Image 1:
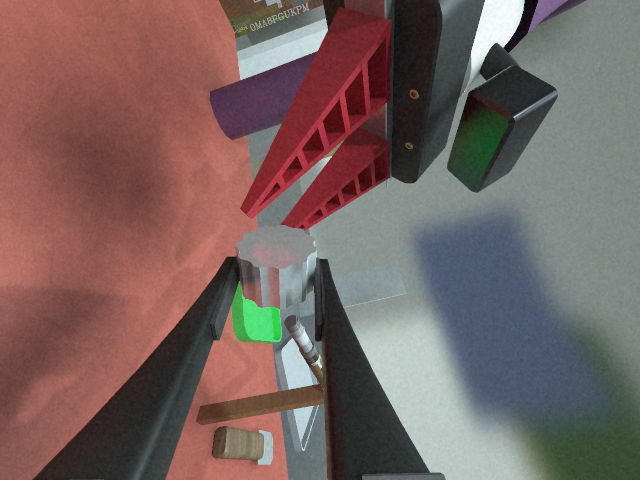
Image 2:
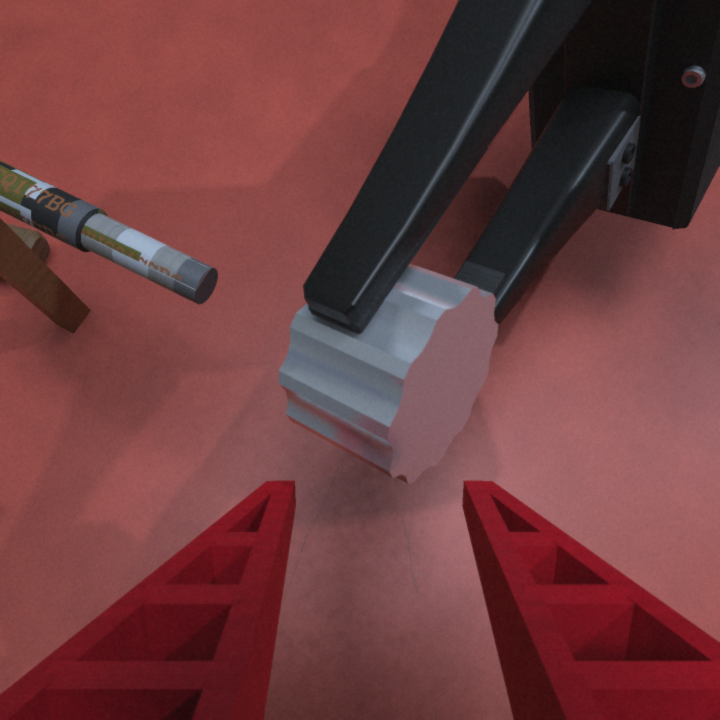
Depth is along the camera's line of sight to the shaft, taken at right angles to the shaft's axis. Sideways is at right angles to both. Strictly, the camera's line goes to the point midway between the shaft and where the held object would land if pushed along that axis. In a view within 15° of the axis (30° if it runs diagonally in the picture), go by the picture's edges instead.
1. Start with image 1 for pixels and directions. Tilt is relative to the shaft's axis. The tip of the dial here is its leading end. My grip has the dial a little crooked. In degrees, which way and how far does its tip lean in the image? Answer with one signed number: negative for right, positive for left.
20°
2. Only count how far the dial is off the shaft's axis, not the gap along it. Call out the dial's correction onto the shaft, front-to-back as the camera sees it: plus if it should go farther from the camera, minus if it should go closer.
+2.5 mm
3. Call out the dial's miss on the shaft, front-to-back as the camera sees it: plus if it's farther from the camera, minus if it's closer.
-2.5 mm
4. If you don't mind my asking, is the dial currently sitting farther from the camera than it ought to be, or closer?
closer
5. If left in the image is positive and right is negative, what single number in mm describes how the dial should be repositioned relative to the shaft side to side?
+4.0 mm
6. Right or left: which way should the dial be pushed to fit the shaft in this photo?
It should be pushed to the left.
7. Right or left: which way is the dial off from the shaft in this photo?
It's off to the right.
